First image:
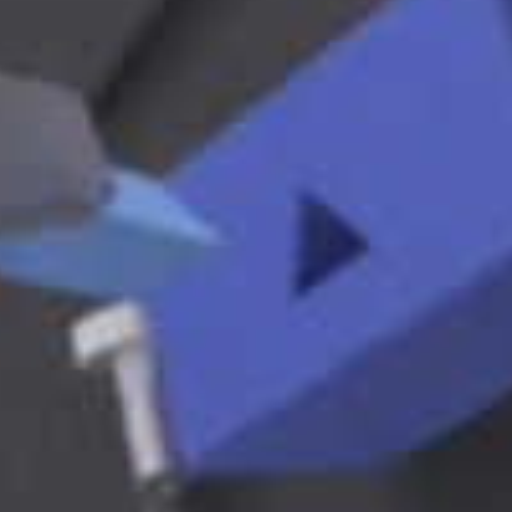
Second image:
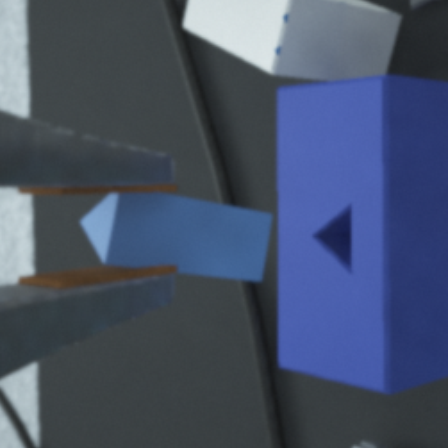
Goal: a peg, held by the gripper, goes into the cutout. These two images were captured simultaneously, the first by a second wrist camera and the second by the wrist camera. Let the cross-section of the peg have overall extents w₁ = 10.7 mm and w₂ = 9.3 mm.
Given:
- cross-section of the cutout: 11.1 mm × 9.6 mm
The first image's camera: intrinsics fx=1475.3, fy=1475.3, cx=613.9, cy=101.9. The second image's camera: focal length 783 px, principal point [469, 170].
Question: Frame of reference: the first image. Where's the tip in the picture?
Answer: [170, 242]
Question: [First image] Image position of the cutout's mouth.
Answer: [320, 246]
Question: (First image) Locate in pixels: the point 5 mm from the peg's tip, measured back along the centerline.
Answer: [131, 232]
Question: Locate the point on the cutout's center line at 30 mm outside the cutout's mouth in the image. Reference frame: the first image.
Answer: [53, 216]
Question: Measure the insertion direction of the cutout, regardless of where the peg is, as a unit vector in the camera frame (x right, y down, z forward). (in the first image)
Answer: [0.55, 0.16, 0.82]
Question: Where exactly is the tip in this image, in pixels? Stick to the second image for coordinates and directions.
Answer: [255, 246]
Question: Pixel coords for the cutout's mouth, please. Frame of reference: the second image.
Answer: [337, 237]
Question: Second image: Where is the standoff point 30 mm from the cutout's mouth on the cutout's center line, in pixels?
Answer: [185, 251]
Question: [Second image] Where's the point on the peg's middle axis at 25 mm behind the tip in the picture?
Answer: [103, 223]
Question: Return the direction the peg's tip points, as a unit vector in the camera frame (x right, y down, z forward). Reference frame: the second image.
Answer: [0.62, 0.20, 0.76]
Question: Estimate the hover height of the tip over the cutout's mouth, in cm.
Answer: 1.9 cm
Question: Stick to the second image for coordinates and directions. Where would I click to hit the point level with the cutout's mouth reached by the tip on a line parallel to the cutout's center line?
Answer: [342, 238]
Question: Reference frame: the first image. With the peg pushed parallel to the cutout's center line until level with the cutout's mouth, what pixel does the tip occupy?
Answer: [323, 258]
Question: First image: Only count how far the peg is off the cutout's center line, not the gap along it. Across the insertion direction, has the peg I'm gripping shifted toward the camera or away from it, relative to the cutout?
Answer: It has shifted toward the camera.
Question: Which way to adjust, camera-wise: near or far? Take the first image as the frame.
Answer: Far.
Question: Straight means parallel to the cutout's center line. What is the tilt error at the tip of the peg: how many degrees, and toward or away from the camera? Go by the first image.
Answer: 10° away from the camera
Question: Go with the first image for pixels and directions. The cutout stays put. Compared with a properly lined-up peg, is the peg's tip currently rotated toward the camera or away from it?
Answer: The tip is rotated 10° away from the camera.
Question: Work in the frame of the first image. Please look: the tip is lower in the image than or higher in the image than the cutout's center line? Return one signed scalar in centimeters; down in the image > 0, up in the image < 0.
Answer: 0.1
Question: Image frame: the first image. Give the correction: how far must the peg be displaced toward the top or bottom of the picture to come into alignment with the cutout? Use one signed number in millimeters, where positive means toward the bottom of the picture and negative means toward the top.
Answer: -1 mm
